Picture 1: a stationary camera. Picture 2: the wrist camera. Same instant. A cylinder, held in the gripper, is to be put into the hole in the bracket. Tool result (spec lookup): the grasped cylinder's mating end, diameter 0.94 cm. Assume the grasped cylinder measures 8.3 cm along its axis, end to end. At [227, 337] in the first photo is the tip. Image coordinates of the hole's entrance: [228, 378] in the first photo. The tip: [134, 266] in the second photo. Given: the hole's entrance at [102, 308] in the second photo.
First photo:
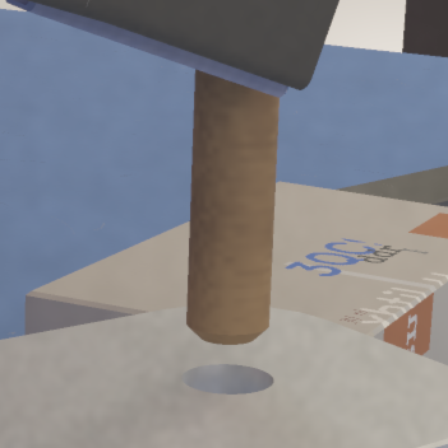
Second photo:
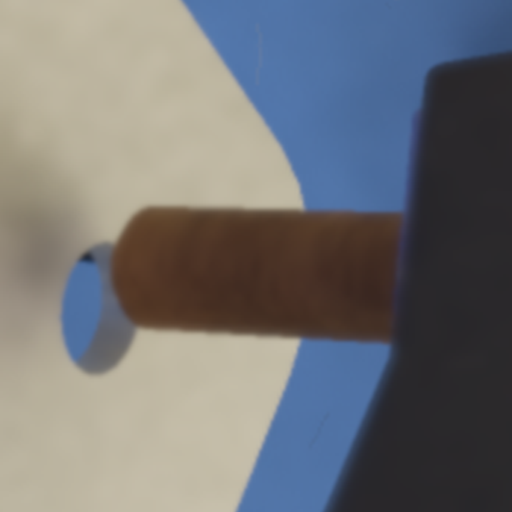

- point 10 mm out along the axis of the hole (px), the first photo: [232, 294]
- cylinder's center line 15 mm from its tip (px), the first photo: [232, 209]
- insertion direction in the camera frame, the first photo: [-0.09, 0.96, 0.25]
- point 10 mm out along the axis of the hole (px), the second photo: [211, 319]
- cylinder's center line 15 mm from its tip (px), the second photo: [302, 274]
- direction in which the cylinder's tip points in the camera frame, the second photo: [-0.90, -0.01, 0.44]
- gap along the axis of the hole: 3.7 mm
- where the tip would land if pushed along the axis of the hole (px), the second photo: [94, 263]
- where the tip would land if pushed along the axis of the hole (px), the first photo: [225, 368]
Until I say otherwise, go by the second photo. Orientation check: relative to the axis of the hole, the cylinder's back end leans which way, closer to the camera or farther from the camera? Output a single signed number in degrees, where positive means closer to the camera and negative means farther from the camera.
+1
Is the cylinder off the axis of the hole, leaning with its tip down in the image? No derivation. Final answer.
yes
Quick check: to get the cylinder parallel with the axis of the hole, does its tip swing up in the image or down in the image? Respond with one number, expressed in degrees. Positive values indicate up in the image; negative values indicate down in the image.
+2
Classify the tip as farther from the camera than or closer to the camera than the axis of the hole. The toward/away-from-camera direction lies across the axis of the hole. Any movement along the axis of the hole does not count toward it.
closer
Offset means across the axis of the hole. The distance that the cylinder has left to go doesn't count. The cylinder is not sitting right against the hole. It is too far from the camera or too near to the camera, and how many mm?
Too near to the camera, by 1.6 mm.
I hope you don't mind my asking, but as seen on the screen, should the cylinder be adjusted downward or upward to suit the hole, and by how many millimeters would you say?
Downward, 3.4 mm
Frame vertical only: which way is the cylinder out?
Toward the top
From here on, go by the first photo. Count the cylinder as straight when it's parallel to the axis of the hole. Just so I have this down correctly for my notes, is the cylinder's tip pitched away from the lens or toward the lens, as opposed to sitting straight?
Toward
